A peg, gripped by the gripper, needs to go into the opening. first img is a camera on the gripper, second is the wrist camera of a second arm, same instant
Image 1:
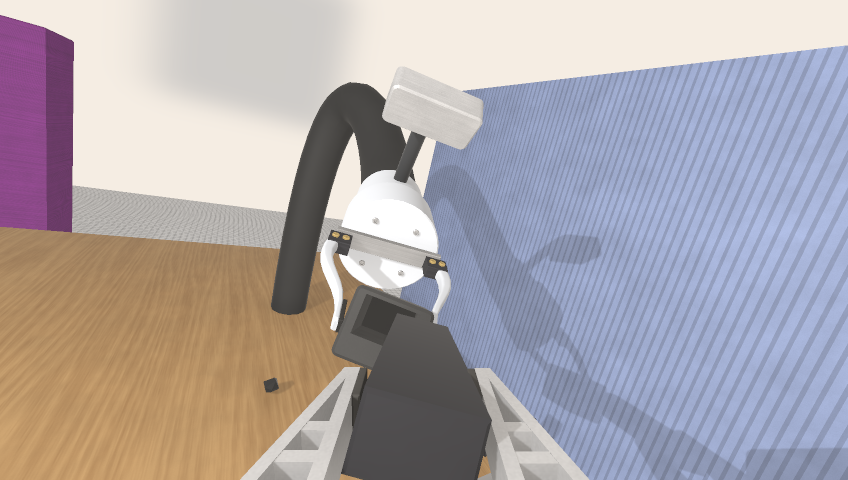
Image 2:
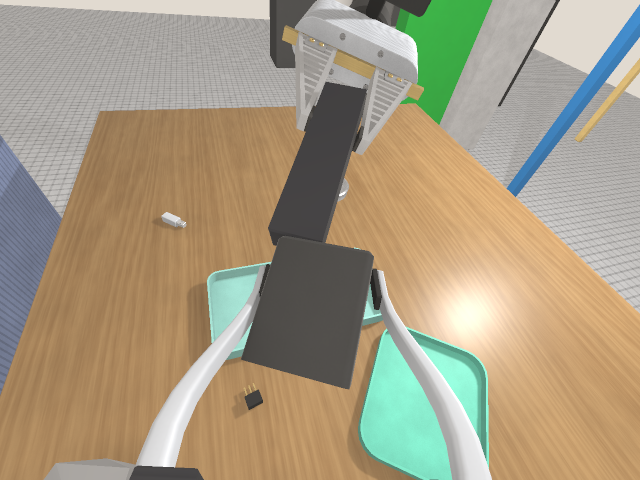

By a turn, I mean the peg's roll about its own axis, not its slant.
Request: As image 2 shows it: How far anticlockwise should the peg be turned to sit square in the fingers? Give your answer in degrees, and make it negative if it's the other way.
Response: -14
